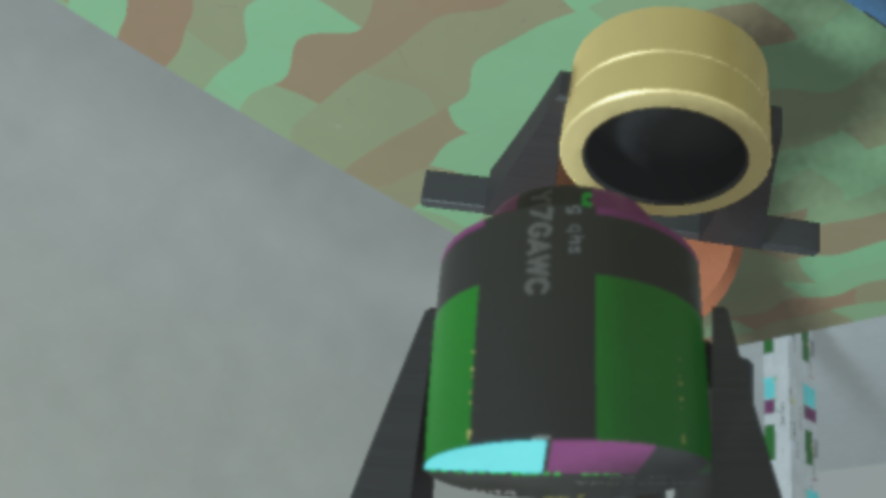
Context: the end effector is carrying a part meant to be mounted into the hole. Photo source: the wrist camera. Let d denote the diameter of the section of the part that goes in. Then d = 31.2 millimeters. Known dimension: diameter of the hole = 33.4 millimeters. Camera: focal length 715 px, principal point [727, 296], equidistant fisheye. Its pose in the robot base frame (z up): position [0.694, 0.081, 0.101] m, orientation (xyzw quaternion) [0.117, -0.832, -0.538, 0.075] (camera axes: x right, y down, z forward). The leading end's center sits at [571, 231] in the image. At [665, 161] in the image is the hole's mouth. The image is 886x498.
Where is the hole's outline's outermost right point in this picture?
[744, 168]
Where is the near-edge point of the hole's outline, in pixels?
[674, 110]
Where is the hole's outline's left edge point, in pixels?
[585, 154]
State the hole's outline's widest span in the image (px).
160 px
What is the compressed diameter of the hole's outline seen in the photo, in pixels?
94 px
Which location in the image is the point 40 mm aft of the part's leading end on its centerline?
[569, 449]
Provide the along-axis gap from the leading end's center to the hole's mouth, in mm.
23.1 mm
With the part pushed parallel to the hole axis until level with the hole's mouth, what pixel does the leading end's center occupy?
[583, 130]
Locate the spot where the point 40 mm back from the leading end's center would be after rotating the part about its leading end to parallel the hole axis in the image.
[551, 450]
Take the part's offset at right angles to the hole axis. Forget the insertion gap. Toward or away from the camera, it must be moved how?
Away from the camera
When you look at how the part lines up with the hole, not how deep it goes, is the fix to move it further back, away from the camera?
Yes
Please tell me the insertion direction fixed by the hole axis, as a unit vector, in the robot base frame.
[0.00, 0.02, -1.00]
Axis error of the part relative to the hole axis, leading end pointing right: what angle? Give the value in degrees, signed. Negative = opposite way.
-4
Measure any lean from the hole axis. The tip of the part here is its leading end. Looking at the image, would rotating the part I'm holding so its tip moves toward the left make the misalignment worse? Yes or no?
Yes
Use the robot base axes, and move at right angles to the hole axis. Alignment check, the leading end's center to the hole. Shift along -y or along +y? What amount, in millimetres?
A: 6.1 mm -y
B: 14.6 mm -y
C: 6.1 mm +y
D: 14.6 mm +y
C
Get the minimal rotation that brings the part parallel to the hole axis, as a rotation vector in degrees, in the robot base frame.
[-1, 4, 0]
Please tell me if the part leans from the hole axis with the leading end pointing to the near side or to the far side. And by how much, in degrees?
Far side, 1°
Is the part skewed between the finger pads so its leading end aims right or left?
Left
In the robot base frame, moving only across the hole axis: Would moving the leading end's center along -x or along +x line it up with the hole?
-x
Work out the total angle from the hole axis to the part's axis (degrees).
4°
